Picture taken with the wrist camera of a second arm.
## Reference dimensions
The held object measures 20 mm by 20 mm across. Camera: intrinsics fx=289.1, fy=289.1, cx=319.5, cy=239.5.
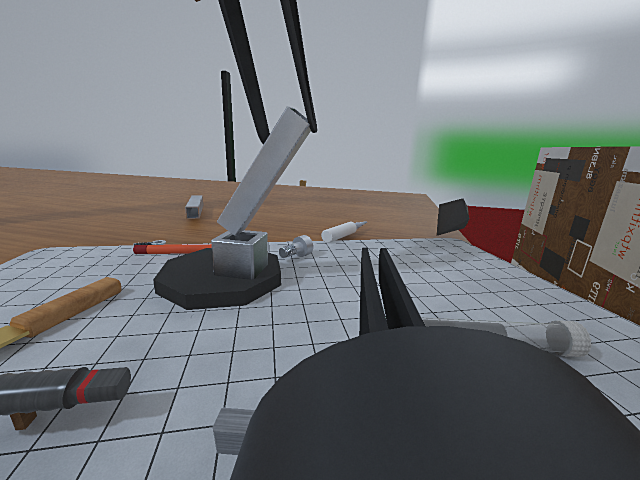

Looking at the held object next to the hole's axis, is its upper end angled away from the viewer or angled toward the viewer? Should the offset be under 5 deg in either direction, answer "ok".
Toward
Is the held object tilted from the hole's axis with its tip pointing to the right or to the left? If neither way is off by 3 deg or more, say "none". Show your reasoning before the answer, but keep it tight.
Tip at (231, 225)
50 mm back along its center line: (260, 179)
If it were straight, that would be at (227, 165)
The difference has a component of 31.7 px to the right
At about 1.28 px/mm, that's 31.7 / 1.28 = 24.8 mm
Its upper end leans asin(24.8 / 50) = 30° that way, so its tip points to the left
=> Left
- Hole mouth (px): (240, 236)
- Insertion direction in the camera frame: [-0.04, 0.95, 0.31]
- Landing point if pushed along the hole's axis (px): (231, 233)
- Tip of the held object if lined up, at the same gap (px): (240, 228)
